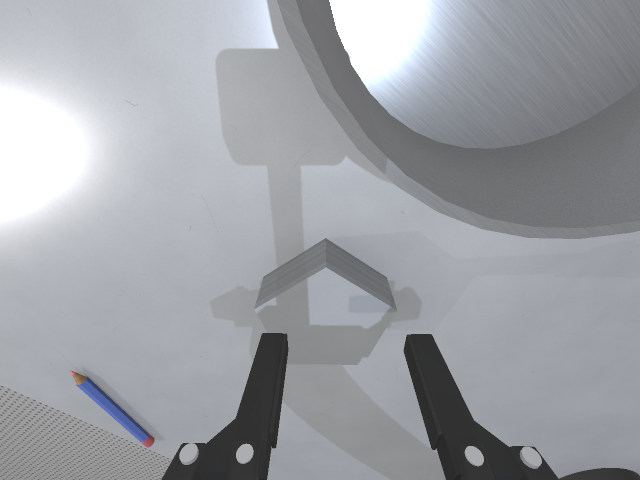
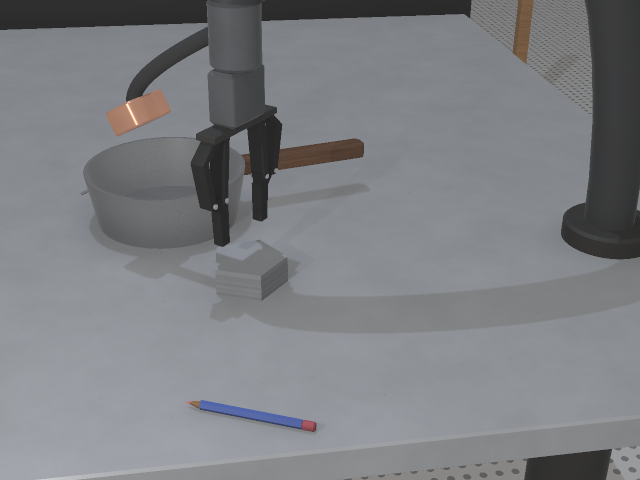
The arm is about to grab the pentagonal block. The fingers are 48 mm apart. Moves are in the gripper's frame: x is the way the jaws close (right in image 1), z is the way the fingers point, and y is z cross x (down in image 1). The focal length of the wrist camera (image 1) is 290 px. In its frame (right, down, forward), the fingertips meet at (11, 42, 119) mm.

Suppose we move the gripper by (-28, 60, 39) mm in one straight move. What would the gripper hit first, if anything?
The pentagonal block

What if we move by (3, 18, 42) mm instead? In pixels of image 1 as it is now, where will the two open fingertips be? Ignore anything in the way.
(302, 304) and (387, 304)

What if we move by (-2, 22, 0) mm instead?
(286, 375) and (393, 376)

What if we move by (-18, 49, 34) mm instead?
(268, 351) and (348, 352)

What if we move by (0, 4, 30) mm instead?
(294, 299) and (389, 300)

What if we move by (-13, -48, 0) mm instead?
(239, 241) and (385, 242)

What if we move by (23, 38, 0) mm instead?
(341, 397) and (442, 398)
